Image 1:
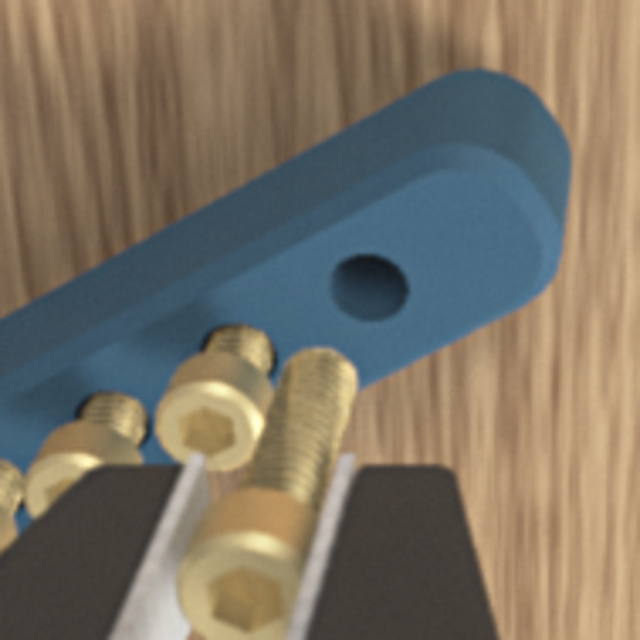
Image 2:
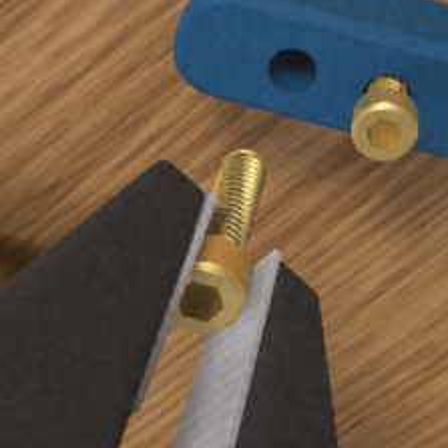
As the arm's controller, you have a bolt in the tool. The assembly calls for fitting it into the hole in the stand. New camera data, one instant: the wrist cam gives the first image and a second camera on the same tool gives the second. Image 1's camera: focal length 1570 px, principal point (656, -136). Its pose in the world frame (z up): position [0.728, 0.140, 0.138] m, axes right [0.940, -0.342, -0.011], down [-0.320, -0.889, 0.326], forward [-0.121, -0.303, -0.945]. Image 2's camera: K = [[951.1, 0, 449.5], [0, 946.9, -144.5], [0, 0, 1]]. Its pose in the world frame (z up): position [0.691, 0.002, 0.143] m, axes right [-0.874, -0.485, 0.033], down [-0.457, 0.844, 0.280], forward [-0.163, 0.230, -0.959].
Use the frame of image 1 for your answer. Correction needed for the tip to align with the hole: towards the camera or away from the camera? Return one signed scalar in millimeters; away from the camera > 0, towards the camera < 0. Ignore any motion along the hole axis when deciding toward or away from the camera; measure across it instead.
5
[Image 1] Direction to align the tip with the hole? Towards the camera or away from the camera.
Away
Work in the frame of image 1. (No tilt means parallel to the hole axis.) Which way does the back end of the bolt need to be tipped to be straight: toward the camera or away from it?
The back end needs to be tipped away from the camera.
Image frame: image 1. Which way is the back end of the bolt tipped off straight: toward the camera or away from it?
The back end is tipped toward the camera.
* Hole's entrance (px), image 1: (369, 288)
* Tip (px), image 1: (320, 378)
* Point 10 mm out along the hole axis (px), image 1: (347, 356)
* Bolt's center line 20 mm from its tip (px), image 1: (257, 563)
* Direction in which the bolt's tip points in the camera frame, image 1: [0.00, -0.29, 0.96]
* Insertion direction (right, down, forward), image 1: [0.01, -0.33, 0.95]
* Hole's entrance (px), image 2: (292, 70)
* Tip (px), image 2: (245, 168)
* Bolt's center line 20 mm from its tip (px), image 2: (207, 280)
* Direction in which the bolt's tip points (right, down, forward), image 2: [0.00, -0.29, 0.96]
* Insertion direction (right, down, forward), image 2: [-0.03, -0.28, 0.96]
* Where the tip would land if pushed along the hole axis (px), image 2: (267, 90)
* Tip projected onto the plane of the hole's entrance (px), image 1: (366, 240)
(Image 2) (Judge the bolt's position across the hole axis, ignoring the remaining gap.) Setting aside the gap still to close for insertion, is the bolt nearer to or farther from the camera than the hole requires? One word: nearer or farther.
farther
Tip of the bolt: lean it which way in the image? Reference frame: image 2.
Left
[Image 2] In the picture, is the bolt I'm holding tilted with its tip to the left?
No
